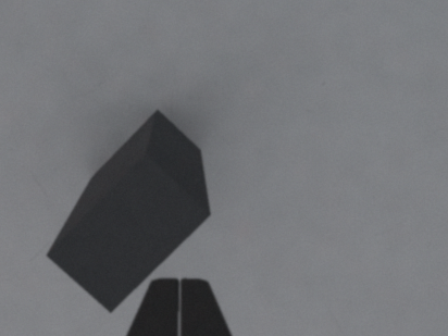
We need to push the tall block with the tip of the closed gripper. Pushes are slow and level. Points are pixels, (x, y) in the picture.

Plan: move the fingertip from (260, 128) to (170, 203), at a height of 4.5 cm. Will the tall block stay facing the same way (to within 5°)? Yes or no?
No
